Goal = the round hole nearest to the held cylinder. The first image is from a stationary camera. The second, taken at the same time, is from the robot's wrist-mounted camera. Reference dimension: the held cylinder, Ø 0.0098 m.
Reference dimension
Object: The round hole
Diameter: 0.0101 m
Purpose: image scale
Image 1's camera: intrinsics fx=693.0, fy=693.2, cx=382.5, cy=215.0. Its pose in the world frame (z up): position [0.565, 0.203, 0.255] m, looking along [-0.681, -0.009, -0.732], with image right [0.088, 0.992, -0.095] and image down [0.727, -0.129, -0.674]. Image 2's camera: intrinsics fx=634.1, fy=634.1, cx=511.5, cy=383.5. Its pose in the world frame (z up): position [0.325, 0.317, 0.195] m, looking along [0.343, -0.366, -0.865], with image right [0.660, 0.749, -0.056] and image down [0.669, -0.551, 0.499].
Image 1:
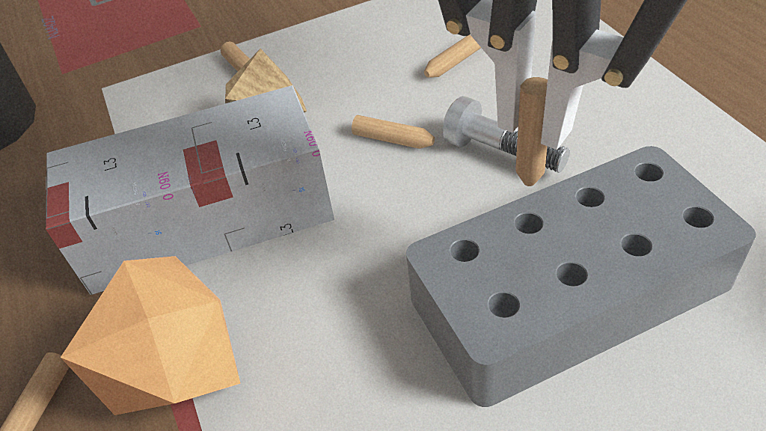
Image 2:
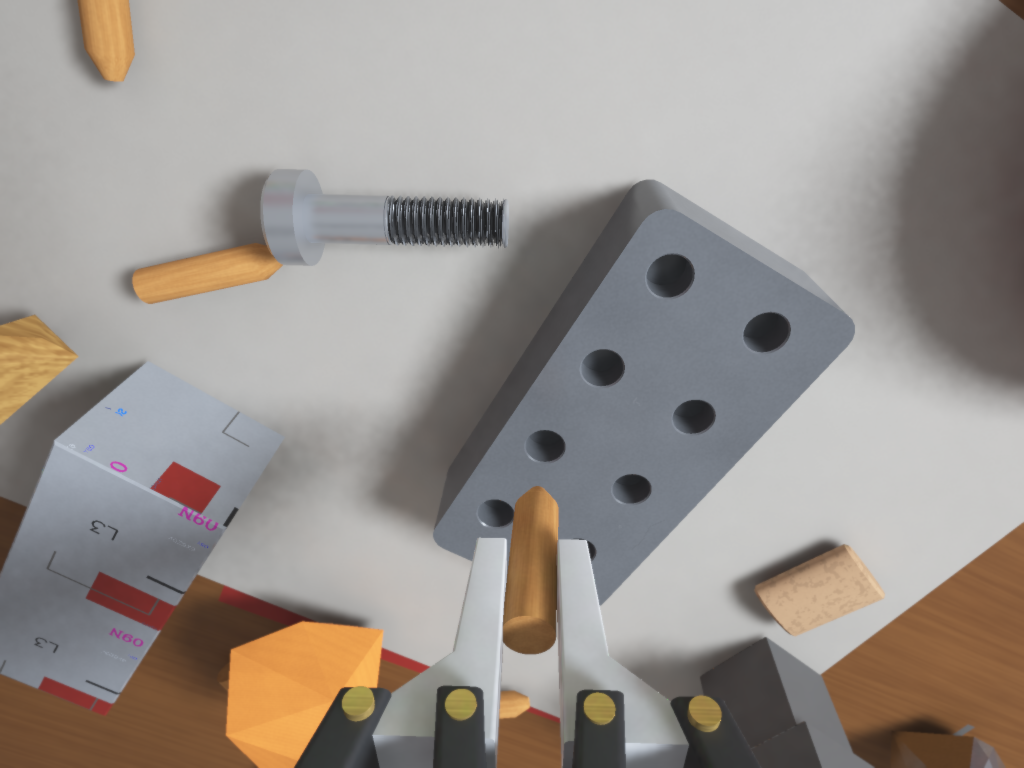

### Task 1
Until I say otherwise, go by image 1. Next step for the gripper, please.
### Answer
Tilt the held cylinder's rear end 2° towards the camera, pivoting on its tip. Move the held cylinder 1.0 mm right and 1.4 mm towards the camera. Then push it straight in.
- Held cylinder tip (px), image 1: (529, 182)
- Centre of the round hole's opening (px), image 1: (528, 222)
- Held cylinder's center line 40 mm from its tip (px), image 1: (536, 87)
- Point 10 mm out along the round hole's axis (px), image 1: (530, 204)
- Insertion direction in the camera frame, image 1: [0.09, 0.67, 0.73]
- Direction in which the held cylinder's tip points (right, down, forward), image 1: [0.09, 0.70, 0.71]
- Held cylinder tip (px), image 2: (537, 493)
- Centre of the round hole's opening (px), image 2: (544, 447)
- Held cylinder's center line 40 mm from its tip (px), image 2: (528, 633)
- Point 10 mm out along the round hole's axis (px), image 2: (544, 470)
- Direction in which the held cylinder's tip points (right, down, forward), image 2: [0.08, -0.47, 0.88]
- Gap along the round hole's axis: 19.5 mm
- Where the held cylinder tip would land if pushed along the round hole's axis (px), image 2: (539, 444)
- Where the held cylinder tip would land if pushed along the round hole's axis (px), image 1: (526, 219)
